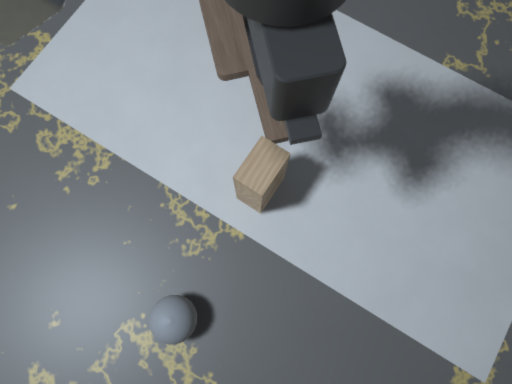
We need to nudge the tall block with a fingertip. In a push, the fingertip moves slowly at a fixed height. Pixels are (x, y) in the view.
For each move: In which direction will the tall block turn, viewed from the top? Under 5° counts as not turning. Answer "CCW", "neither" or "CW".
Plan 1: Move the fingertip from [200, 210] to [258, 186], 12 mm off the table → neither
